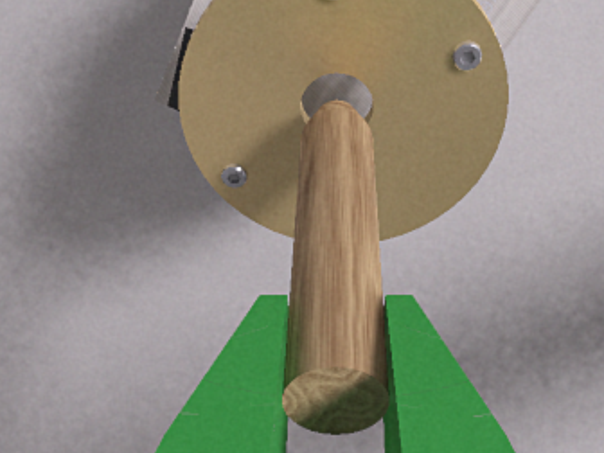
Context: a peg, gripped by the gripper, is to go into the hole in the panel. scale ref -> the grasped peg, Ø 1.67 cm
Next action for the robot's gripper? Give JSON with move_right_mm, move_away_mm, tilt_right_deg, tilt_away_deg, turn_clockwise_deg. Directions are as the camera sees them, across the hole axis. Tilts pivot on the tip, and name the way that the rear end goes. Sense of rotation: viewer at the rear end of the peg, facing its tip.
{"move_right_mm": 0.0, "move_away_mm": 0.1, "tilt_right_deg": 0, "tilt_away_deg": 0, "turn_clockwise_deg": 0}
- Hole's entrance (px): x=336, y=107
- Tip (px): x=336, y=119
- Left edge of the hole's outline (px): x=300, y=107
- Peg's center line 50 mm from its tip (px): x=336, y=251
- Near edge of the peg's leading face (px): x=336, y=100
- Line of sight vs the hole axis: 28.7 degrees
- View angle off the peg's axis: 29.4 degrees
